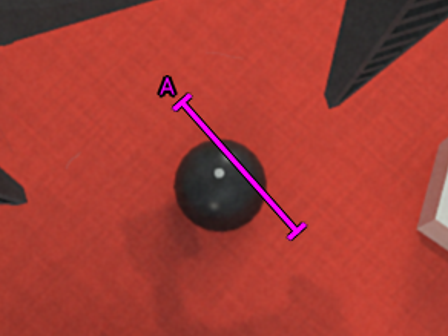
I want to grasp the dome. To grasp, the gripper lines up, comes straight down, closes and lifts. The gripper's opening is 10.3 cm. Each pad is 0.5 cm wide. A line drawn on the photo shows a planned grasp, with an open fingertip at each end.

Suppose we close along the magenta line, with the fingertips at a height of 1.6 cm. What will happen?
It slips out of the fingers as they lift.
